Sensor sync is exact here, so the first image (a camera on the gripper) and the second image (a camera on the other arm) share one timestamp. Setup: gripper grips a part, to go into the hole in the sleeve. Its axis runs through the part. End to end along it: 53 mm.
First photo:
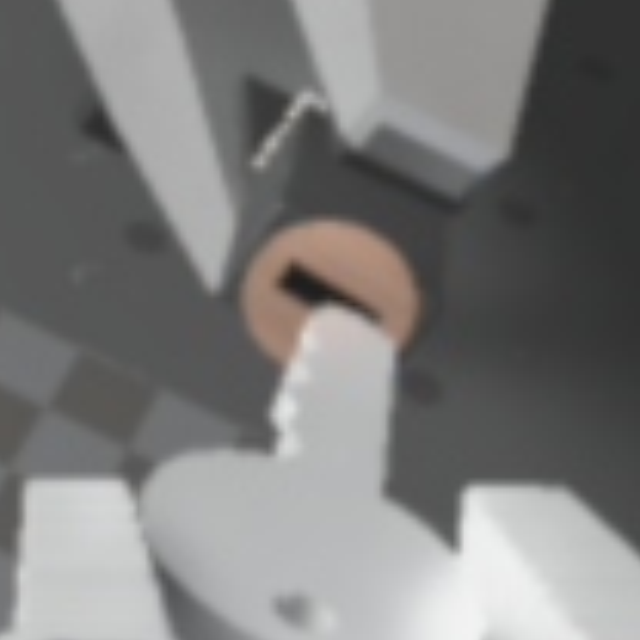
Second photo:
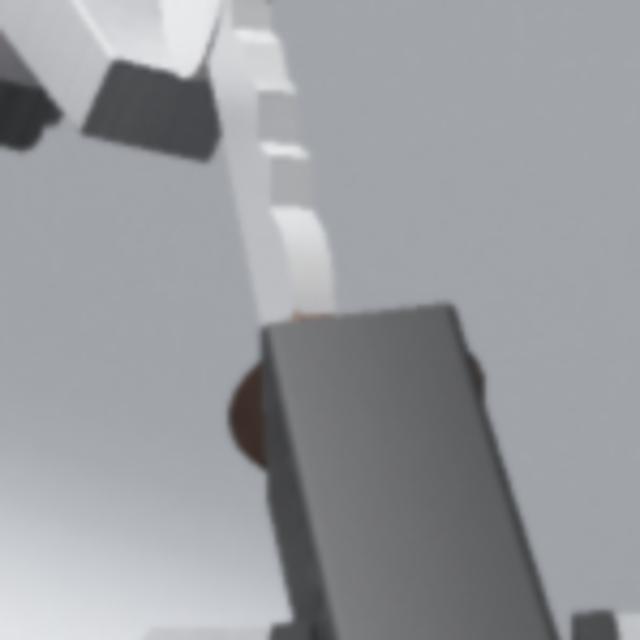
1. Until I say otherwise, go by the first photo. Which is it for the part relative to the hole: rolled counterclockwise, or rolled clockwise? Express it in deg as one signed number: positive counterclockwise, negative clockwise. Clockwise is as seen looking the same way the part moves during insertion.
13
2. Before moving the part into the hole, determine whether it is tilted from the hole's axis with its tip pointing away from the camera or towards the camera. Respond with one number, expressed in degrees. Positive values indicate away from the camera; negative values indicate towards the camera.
0
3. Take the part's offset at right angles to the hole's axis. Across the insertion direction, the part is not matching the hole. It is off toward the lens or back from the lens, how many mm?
Toward the lens, 1 mm.
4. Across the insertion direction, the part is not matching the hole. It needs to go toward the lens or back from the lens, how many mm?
Back from the lens, 1 mm.
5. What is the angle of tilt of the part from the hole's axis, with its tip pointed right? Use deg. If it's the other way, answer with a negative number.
0
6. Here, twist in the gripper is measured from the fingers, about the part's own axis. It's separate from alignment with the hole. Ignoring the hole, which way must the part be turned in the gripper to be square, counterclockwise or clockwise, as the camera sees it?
It must be turned counterclockwise in the gripper.
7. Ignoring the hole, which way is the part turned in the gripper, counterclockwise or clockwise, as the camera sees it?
It's turned clockwise in the gripper.
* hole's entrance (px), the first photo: x=328, y=300
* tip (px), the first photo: x=339, y=323
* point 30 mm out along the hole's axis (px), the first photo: x=301, y=460
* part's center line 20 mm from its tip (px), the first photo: x=323, y=432
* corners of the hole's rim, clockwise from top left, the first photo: x=292, y=257, x=385, y=315, x=364, y=342, x=271, y=286
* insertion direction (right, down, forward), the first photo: [0.27, -0.35, 0.90]
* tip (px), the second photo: x=308, y=328
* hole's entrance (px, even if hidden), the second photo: x=357, y=406
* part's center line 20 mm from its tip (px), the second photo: x=259, y=109
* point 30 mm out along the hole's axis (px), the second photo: x=277, y=72
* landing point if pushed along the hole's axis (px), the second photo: x=329, y=417
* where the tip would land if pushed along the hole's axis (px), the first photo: x=344, y=290
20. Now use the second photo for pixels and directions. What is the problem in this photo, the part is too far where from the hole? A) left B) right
A
